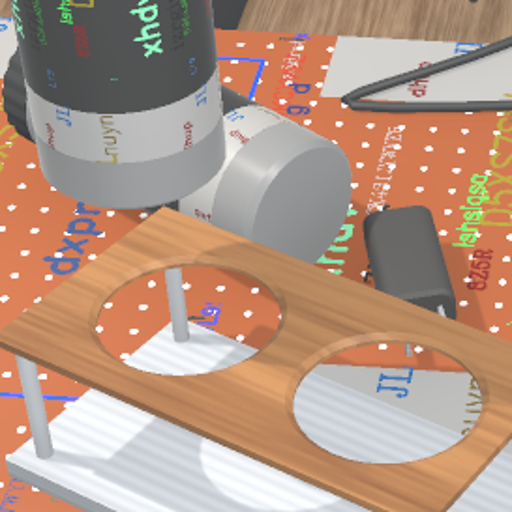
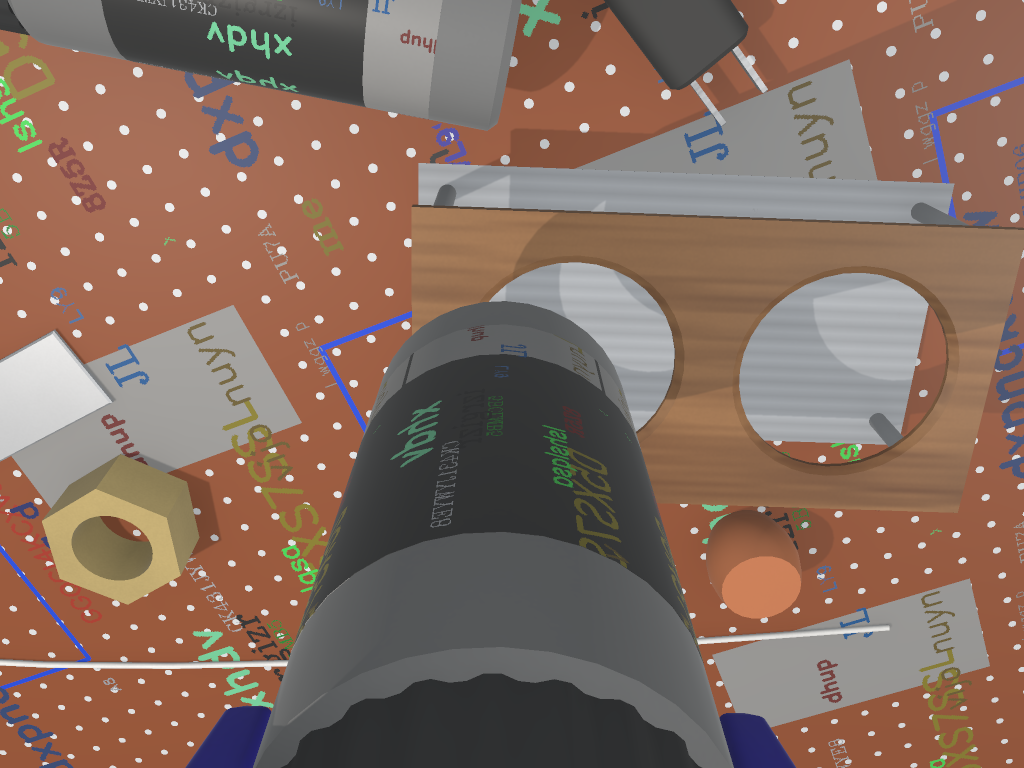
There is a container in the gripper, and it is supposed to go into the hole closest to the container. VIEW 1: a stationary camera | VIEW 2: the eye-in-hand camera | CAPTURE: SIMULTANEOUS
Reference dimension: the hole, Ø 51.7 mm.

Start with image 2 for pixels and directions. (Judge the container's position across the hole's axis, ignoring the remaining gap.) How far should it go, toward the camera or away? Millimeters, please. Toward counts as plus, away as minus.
-7 mm
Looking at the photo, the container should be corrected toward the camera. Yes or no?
No
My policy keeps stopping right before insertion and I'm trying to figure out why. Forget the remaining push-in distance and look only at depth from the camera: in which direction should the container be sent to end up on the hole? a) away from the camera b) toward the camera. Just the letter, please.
a
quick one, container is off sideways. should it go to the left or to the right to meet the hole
to the right
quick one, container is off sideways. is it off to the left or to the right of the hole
to the left
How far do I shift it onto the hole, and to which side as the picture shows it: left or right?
16 mm to the right
